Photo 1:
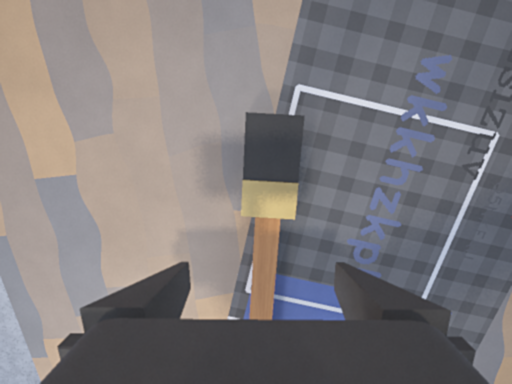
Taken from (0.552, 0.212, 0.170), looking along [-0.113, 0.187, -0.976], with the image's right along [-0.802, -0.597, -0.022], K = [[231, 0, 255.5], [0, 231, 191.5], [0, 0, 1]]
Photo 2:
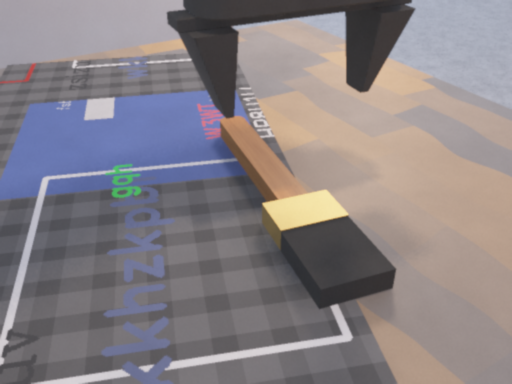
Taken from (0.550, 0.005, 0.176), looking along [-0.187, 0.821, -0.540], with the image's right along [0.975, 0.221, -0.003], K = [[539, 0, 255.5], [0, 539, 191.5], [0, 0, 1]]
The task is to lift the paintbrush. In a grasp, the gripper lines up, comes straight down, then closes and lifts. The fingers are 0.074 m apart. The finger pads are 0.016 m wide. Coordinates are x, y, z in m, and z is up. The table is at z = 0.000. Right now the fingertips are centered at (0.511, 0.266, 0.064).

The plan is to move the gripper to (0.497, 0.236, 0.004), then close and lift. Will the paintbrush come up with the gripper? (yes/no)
no

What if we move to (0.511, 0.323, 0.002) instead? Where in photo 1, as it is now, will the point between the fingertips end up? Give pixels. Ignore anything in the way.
(219, 281)

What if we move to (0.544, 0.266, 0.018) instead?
(222, 211)
